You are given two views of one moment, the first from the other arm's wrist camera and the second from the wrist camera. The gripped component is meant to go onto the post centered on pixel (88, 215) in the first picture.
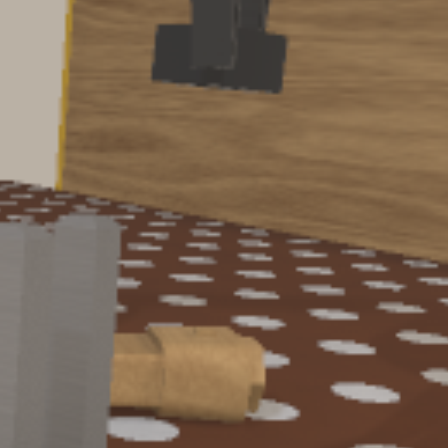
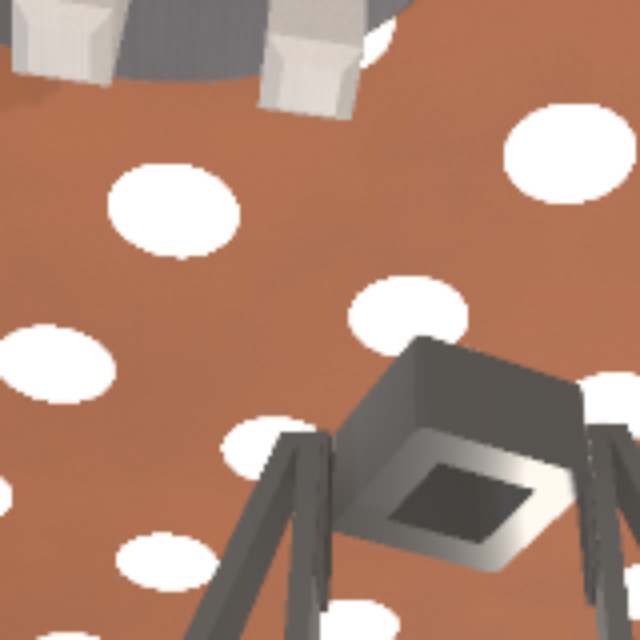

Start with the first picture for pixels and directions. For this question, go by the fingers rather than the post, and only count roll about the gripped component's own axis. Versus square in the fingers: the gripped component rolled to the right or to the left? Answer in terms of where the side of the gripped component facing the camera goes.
left

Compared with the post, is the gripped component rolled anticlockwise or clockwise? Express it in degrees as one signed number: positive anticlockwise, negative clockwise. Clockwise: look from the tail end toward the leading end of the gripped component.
-18

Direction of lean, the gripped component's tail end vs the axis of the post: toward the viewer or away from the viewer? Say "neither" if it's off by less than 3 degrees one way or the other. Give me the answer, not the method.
neither

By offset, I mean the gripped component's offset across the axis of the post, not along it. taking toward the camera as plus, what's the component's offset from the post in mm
-8.0 mm

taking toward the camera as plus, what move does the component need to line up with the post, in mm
+8.0 mm

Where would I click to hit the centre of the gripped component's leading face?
(215, 87)

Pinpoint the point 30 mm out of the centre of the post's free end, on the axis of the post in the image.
(99, 41)

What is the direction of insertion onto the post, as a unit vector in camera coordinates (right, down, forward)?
[-0.06, 0.99, 0.10]

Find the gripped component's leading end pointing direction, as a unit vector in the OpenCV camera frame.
[-0.10, 0.99, 0.10]

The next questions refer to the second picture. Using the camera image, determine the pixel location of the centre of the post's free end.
(309, 90)

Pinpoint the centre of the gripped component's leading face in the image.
(456, 410)

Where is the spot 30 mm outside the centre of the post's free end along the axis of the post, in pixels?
(291, 332)

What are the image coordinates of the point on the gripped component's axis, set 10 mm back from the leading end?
(460, 504)

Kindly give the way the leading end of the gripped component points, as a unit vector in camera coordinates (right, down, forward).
[-0.05, -0.74, 0.67]

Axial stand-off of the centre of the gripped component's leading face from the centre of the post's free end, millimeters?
23.5 mm

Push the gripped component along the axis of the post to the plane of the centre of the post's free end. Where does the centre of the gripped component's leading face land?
(451, 229)

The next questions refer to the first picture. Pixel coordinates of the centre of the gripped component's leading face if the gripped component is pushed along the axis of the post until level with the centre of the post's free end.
(205, 219)
